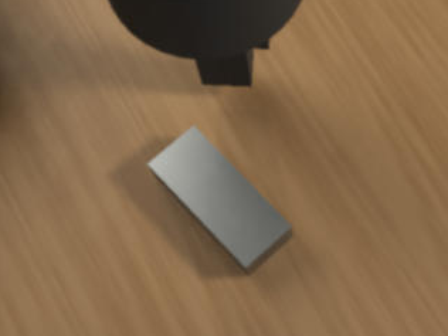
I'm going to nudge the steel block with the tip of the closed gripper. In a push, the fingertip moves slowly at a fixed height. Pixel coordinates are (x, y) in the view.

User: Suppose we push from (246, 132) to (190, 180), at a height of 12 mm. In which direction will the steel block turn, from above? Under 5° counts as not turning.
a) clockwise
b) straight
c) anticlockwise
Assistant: c
